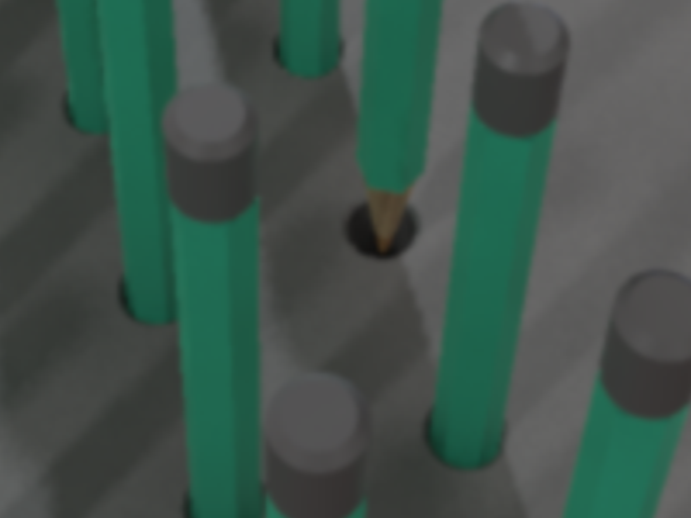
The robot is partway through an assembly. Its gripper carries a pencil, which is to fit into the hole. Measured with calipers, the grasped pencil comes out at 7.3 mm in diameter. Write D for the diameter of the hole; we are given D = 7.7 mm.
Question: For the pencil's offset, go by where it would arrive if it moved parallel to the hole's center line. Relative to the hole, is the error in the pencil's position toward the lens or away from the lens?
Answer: Toward the lens
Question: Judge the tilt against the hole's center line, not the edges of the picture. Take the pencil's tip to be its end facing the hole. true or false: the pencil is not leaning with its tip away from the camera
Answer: false
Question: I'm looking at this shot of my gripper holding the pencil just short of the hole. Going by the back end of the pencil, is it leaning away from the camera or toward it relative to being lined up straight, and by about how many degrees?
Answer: Toward the camera, 2°
